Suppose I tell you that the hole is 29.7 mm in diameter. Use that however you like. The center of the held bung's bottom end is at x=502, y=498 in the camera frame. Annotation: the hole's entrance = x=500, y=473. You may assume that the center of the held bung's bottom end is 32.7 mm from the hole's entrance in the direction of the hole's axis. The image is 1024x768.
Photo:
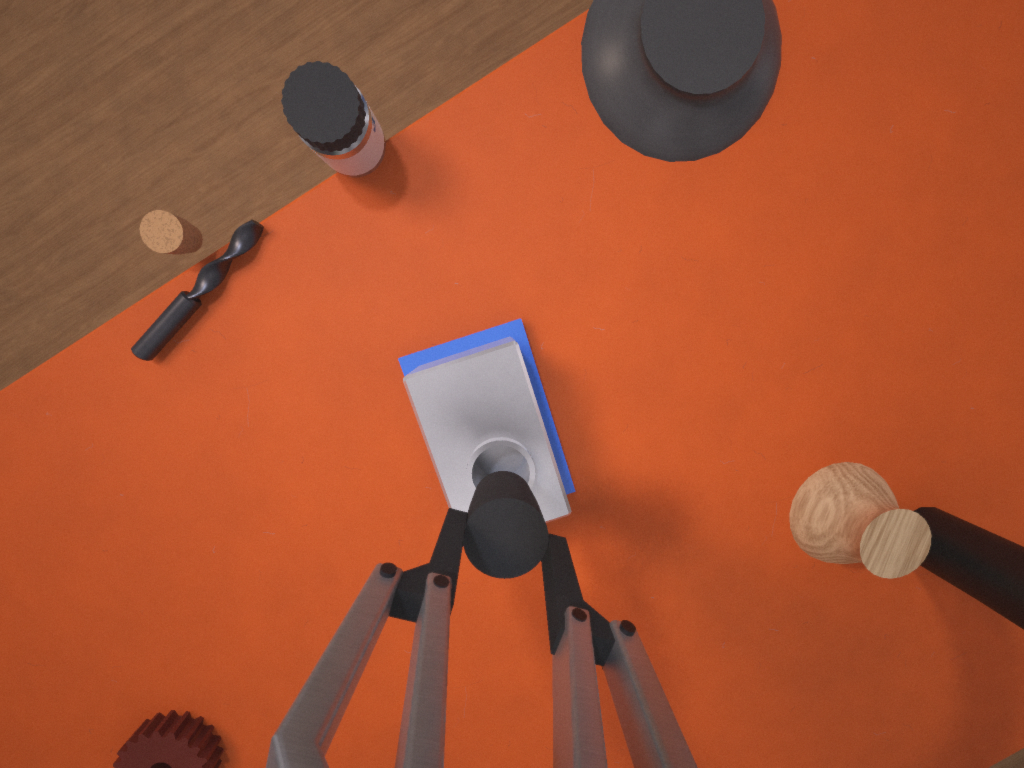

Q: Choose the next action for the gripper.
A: It's lined up and straight, so push it straight in.

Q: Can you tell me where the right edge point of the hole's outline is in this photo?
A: x=529, y=471

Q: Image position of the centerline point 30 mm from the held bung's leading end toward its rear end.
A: x=505, y=529

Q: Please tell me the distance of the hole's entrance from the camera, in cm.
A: 24.4 cm

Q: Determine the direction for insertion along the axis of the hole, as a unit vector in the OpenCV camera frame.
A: [-0.05, -0.15, 0.99]

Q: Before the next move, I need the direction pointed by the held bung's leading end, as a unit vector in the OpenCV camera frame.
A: [-0.05, -0.15, 0.99]

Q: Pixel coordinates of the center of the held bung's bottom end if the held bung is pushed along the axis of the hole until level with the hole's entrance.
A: x=500, y=473
